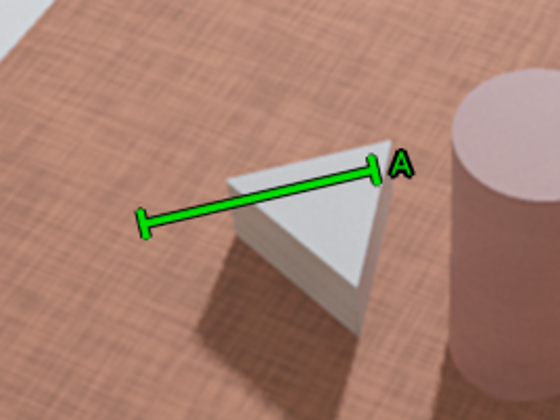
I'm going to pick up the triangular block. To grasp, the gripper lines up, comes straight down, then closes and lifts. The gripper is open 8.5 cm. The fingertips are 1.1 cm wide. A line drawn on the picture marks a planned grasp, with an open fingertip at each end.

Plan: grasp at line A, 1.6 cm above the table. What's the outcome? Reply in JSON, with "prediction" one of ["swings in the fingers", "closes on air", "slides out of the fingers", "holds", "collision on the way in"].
{"prediction": "collision on the way in"}
